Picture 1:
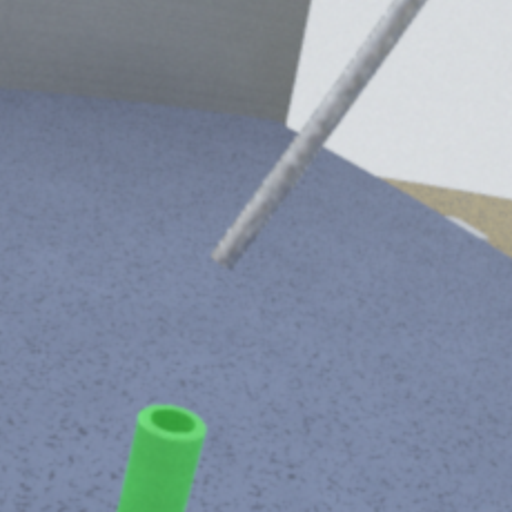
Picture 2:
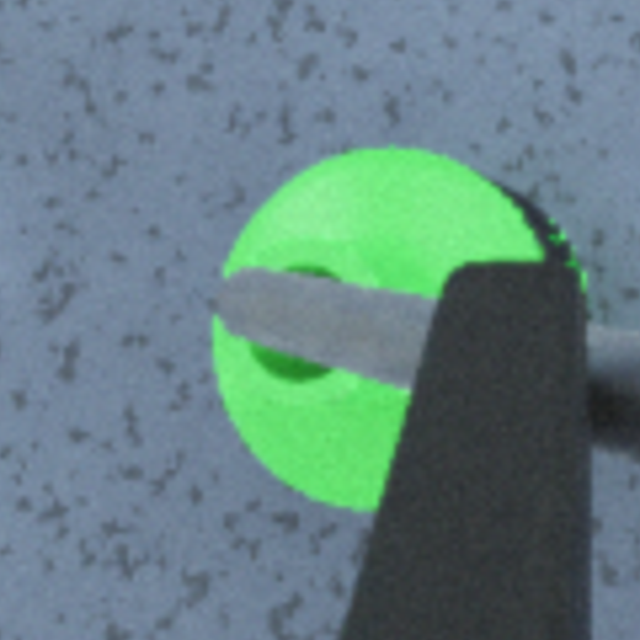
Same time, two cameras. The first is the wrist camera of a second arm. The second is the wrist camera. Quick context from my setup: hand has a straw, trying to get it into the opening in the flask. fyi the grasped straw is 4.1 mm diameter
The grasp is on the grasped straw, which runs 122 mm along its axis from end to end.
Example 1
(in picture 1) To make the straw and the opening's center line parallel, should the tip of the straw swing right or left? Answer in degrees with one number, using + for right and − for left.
23

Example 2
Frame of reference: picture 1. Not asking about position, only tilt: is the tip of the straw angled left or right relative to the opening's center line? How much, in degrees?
left, 23 degrees

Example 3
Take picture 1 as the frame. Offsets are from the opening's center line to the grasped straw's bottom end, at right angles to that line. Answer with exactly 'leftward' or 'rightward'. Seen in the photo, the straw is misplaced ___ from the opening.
rightward

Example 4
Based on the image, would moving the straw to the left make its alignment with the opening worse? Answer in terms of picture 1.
No

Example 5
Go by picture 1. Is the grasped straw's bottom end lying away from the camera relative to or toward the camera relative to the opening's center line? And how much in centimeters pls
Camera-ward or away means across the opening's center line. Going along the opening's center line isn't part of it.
away, 0.2 cm

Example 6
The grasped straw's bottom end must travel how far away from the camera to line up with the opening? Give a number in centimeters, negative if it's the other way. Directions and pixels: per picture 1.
-0.2
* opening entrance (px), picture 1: (172, 421)
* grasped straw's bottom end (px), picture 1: (221, 262)
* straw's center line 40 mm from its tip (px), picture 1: (374, 51)
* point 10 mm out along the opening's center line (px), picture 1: (185, 367)
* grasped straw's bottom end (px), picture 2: (249, 302)
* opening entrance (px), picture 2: (301, 322)
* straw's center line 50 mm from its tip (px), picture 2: (485, 359)
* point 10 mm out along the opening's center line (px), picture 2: (272, 322)
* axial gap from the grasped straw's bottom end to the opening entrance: 2.8 cm
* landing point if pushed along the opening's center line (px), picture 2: (334, 307)
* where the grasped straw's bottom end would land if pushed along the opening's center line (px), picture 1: (184, 419)

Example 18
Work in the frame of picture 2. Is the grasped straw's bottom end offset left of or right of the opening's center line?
right

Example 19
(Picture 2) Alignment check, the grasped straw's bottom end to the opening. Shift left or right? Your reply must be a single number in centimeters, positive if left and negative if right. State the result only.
0.2

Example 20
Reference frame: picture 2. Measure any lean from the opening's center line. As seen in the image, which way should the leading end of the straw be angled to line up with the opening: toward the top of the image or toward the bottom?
bottom

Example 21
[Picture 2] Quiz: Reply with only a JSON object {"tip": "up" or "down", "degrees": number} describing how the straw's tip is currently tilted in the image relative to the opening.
{"tip": "up", "degrees": 3}
